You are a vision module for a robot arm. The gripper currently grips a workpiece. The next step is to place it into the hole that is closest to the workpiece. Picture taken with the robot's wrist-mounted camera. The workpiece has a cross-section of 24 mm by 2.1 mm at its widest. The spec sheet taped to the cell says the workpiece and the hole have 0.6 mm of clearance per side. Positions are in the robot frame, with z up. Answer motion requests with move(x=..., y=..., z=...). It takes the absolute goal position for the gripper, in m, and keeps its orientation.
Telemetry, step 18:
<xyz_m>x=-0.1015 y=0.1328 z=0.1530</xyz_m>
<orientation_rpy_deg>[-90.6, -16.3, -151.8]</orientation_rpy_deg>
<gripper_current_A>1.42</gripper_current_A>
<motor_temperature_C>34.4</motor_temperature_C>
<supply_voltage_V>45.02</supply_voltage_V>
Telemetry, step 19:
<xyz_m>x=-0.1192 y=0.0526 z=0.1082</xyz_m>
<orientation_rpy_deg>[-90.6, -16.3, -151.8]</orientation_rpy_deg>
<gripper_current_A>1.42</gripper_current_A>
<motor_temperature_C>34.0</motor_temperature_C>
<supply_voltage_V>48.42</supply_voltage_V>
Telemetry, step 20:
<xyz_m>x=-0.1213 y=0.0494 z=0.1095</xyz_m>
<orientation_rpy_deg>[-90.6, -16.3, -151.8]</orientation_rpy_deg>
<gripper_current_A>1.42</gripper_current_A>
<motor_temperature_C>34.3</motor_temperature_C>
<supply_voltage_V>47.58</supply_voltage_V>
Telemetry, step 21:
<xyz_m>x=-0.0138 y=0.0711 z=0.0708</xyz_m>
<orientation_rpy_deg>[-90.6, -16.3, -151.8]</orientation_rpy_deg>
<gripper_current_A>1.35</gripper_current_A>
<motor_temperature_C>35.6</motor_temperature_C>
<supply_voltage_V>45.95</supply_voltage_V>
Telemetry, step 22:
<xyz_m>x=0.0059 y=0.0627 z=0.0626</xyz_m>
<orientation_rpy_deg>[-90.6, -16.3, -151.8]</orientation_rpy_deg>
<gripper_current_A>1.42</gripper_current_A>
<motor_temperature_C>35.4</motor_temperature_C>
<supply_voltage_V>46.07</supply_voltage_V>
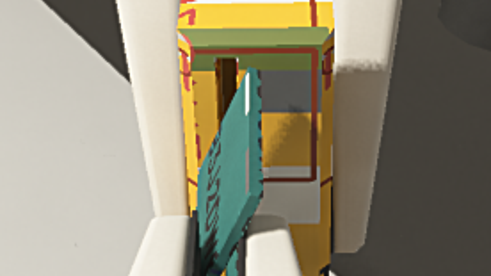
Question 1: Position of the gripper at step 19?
x=-0.1192 y=0.0526 z=0.1082
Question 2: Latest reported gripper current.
1.42 A
